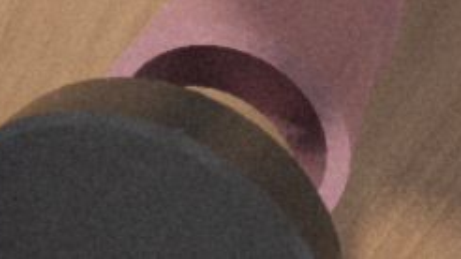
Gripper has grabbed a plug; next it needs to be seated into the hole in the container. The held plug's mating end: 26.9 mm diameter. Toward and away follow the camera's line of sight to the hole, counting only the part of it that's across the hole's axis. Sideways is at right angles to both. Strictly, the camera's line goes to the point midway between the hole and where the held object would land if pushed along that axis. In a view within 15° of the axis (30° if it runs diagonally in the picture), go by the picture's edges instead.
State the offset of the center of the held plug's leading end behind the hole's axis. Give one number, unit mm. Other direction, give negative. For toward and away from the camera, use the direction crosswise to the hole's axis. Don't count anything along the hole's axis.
0.0

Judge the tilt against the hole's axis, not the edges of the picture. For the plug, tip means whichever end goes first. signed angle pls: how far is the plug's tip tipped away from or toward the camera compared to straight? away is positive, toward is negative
+10°

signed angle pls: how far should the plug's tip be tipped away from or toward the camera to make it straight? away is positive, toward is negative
-10°

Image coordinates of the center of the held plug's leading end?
(200, 180)

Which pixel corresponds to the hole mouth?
(219, 143)

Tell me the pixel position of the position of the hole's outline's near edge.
(262, 59)

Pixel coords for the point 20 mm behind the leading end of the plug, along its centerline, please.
(155, 251)

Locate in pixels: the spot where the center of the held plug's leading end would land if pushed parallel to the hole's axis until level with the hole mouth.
(219, 143)

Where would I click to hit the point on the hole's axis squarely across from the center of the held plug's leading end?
(200, 180)
